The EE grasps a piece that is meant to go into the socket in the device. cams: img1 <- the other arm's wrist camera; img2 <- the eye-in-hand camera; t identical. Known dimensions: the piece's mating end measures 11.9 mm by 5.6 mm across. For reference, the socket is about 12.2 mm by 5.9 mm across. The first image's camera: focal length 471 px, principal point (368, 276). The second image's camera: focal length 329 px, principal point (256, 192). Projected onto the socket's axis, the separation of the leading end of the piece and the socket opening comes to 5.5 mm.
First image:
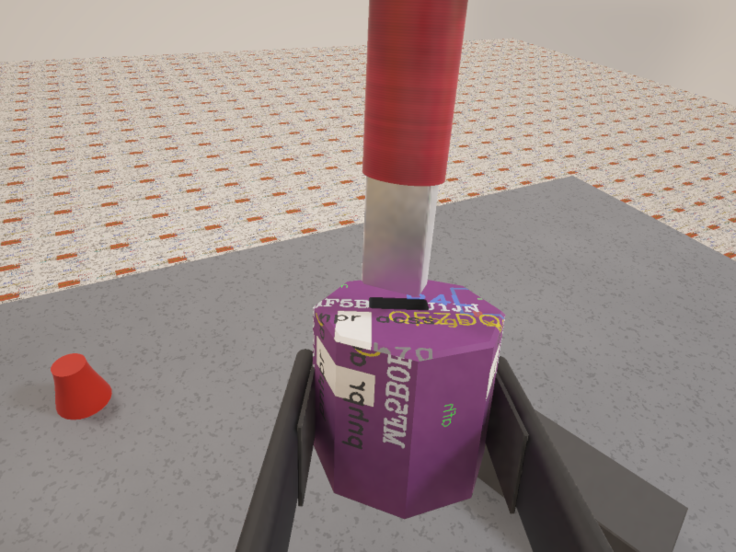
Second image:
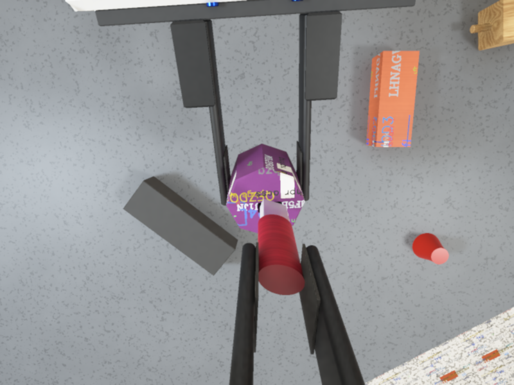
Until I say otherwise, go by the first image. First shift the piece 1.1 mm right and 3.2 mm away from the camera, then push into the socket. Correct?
Not yet. Swing the piece's tail end 8° away from the camera, pivoting on its tip. Twist it 22° counterclockwise, as seen from its tail end. Then make that move, and push it straight in.
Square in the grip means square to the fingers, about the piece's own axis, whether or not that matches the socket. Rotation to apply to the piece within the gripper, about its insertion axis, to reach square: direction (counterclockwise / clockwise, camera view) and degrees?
counterclockwise, 16°
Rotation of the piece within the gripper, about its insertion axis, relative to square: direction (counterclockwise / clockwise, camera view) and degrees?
clockwise, 16°
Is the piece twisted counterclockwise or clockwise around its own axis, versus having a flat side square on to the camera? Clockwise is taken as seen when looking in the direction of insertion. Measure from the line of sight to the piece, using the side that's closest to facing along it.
clockwise
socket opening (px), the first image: (398, 303)
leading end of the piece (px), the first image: (394, 284)
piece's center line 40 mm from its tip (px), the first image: (412, 58)
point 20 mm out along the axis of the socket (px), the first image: (404, 207)
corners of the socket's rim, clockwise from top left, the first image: (368, 296), (426, 299), (429, 310), (368, 308)
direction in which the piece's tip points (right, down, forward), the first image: [-0.04, 0.87, 0.48]
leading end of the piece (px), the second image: (273, 207)
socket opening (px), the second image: (270, 207)
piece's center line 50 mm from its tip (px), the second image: (279, 262)
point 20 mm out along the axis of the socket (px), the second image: (272, 229)
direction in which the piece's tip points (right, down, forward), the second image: [0.00, -0.33, 0.95]
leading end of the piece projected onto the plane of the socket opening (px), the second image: (272, 201)
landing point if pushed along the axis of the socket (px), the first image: (392, 309)
